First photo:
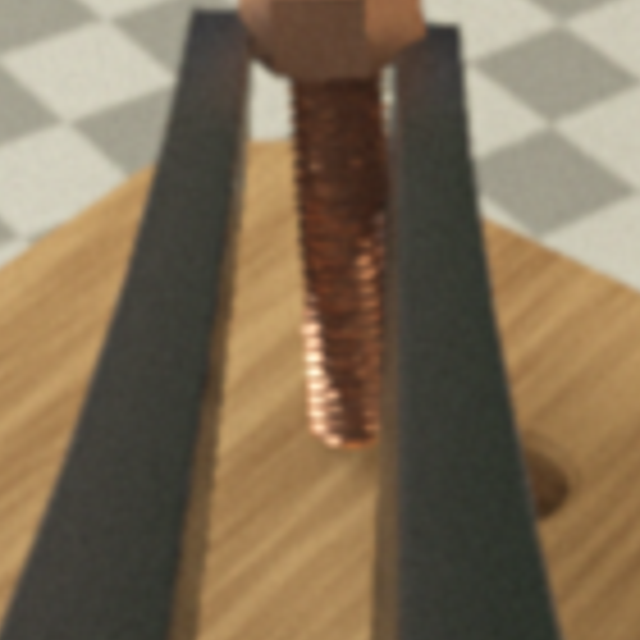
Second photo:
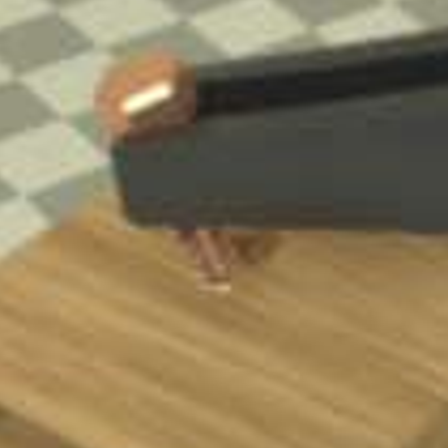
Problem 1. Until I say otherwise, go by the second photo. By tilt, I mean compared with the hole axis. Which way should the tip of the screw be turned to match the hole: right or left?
Left
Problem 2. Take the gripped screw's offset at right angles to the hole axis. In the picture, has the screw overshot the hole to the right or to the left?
It has overshot to the left.
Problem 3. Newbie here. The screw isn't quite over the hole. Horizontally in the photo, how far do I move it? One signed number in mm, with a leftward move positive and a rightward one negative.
-3 mm
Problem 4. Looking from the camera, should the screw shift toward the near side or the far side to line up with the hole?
Far side
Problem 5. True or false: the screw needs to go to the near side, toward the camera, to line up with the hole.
False
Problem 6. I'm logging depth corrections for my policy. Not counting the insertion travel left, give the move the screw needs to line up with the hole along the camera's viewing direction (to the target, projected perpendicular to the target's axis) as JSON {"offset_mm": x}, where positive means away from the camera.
{"offset_mm": 9}
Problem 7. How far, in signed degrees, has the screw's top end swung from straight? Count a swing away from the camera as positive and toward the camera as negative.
-5°
